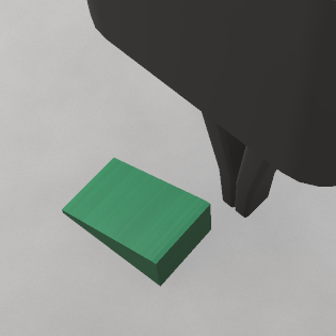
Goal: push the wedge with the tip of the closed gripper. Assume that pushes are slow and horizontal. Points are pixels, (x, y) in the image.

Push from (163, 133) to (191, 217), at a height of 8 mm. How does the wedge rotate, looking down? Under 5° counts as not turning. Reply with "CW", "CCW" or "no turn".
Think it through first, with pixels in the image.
In the image, it goes mostly down.
The center of mass is at (147, 221).
The push's line passes right of the center of mass.
Pushing down, right of the center of mass, turns it clockwise.
Answer: CW
